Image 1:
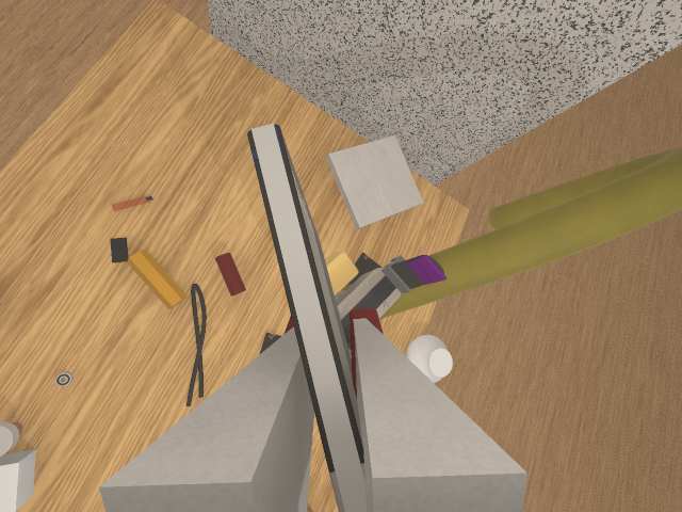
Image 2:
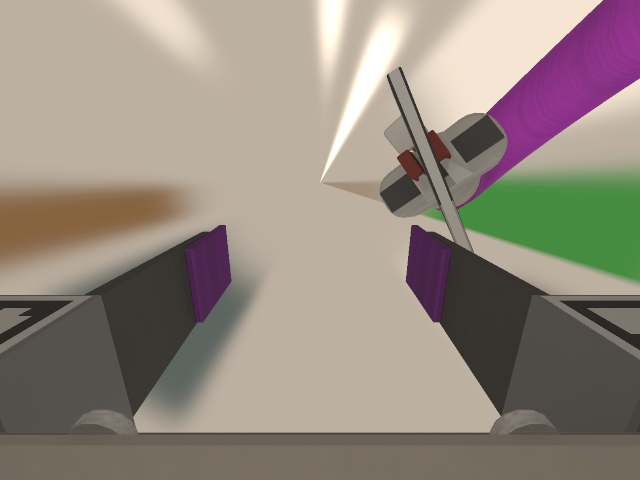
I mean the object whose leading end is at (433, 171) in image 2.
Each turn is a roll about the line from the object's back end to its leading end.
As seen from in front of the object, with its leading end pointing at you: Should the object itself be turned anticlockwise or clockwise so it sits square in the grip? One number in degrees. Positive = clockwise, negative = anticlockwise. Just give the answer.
-13

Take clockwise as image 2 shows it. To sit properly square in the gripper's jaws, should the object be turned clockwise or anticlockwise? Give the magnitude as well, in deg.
13° anticlockwise
